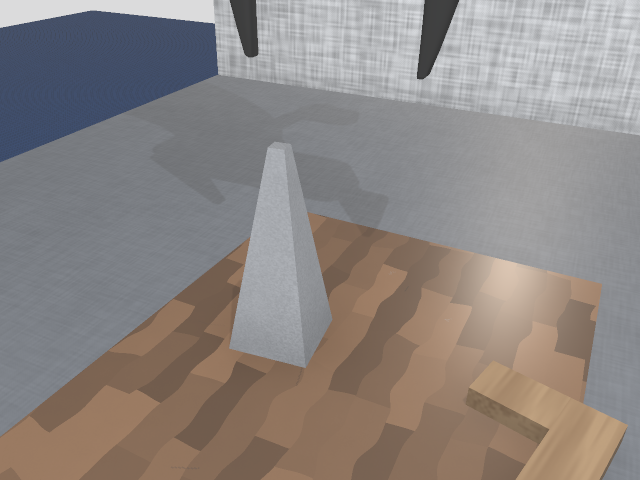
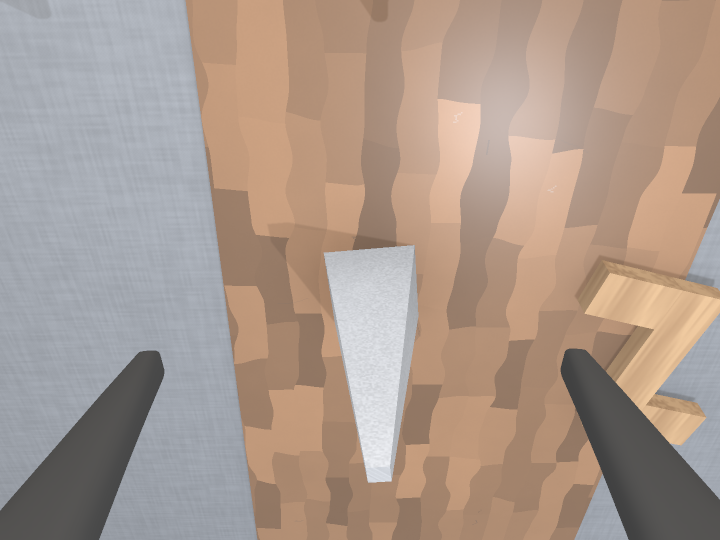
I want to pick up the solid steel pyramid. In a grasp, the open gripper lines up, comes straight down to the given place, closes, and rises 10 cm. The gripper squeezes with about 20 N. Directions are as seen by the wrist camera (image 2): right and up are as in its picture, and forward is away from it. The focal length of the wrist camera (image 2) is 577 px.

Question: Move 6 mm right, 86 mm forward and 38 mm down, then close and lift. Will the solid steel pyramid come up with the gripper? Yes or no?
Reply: Yes

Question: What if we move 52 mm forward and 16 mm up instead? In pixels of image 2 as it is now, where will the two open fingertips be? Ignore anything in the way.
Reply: [213, 291] and [509, 289]

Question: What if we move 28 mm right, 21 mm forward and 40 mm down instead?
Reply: [284, 487] and [635, 486]

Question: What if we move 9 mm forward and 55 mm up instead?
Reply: [174, 155] and [550, 153]

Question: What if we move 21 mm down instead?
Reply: [162, 445] and [562, 443]
